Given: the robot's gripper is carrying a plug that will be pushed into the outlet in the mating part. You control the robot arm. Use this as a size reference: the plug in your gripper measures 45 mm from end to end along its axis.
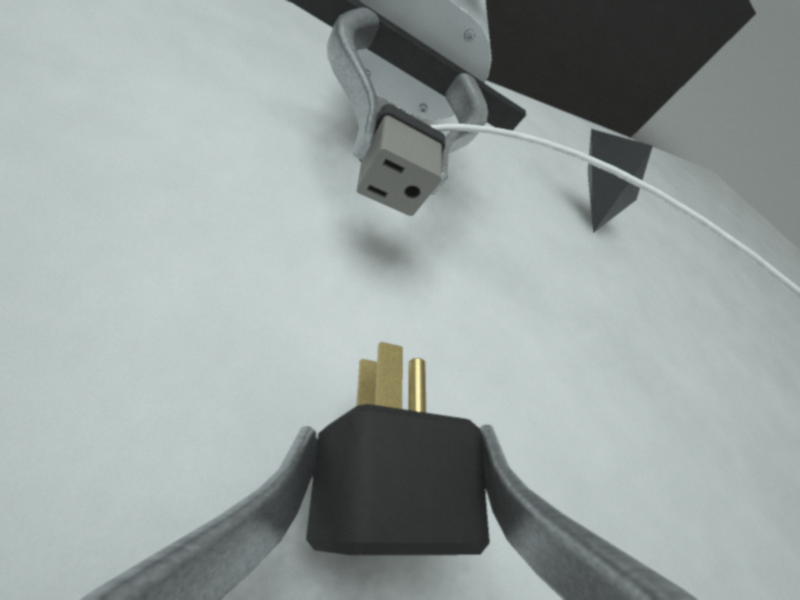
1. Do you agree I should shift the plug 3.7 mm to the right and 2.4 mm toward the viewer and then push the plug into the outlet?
Not yet. That move goes the wrong way. Swing the plug's rear end 2.4 deg to the left and 3.7 deg toward the viewer, pivoting on its tip. Twist it 2.1 deg clockwise, as seen from its rear end. Move the plug 3.7 mm to the left and 2.4 mm toward the viewer. Then push it straight in.
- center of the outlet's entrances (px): (398, 185)
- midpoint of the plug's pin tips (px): (397, 356)
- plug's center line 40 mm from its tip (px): (394, 527)
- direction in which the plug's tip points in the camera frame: [0.02, -0.86, 0.50]
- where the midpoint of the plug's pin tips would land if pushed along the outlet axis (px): (408, 191)
